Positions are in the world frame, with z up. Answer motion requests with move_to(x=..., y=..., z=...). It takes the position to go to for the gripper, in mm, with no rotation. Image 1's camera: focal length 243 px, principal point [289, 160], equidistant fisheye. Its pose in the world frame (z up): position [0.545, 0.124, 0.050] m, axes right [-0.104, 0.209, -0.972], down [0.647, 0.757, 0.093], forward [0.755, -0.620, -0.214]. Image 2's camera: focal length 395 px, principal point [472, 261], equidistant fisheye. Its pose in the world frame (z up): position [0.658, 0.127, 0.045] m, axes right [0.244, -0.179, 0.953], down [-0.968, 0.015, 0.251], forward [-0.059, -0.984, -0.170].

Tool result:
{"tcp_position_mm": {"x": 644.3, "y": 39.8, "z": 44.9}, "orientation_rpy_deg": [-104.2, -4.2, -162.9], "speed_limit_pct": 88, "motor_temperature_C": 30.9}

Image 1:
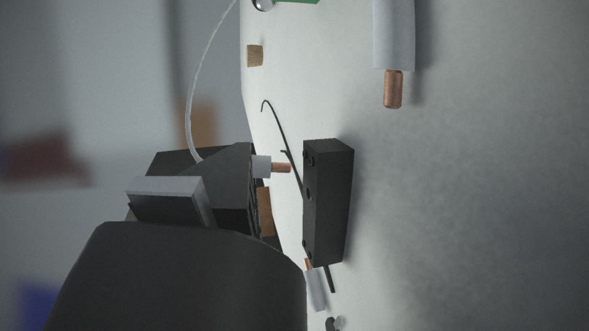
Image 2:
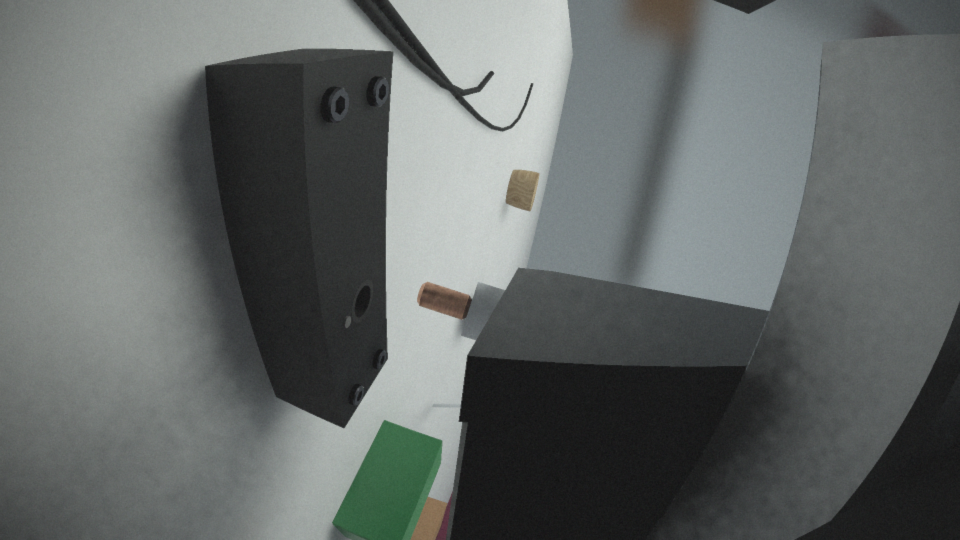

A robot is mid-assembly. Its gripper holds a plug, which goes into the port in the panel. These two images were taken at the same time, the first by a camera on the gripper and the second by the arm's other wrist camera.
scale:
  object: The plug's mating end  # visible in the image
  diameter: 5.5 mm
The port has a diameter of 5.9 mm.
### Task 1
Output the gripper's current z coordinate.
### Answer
44.9 mm
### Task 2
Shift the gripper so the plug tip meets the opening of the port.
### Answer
move_to(x=643.0, y=57.4, z=40.2)
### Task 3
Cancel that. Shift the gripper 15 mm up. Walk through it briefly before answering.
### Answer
Now at {"x": 644.3, "y": 39.8, "z": 44.9}
Move by {"x": 0.0, "y": 0.0, "z": 15.0}
x: 644.3 + 0.0 = 644.3
y: 39.8 + 0.0 = 39.8
z: 44.9 + 15.0 = 59.9
Final answer: move_to(x=644.3, y=39.8, z=59.9)
